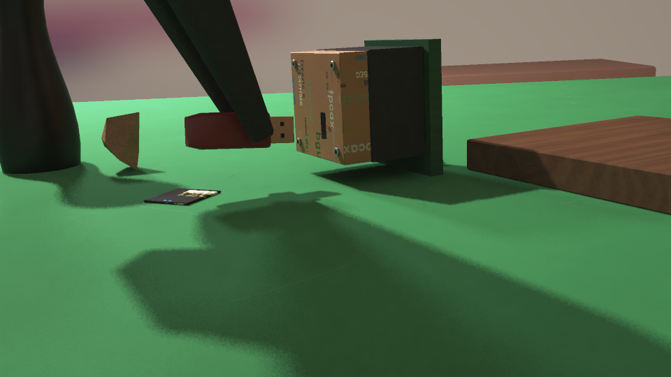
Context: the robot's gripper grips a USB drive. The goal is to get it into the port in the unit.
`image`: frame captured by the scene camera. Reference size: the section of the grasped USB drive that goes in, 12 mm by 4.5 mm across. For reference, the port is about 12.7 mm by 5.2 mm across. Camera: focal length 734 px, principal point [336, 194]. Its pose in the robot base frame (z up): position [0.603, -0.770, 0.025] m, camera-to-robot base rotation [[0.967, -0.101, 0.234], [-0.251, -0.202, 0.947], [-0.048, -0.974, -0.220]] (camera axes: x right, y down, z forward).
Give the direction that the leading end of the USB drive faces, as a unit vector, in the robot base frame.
[0.98, 0.15, -0.08]
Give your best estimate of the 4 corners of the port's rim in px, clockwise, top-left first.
[320, 112], [325, 112], [326, 140], [321, 138]
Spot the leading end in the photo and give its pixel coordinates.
[292, 129]
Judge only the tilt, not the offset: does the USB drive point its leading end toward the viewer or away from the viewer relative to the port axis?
toward
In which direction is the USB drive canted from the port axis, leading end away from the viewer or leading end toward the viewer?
toward
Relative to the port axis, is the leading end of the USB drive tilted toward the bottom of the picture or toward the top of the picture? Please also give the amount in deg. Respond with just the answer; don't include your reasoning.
5° down
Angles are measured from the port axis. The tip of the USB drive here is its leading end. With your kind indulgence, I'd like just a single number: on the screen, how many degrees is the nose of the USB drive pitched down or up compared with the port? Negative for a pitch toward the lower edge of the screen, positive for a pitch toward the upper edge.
-5°
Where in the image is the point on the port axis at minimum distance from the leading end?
[292, 129]
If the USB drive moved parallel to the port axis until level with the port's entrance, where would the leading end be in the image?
[323, 126]
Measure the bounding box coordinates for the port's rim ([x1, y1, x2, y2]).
[320, 112, 326, 140]
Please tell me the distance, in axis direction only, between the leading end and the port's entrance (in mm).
16
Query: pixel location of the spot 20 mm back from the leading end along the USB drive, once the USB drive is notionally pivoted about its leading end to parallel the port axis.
[251, 134]
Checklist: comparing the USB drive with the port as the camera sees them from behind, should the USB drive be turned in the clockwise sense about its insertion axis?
Yes
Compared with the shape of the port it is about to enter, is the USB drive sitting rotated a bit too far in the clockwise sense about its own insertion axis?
No
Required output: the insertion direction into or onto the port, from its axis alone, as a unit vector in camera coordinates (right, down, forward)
[0.89, -0.14, 0.44]
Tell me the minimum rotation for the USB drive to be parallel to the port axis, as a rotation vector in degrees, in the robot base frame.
[1, -4, 4]
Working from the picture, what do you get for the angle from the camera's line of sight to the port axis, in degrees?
64
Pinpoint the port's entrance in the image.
[323, 126]
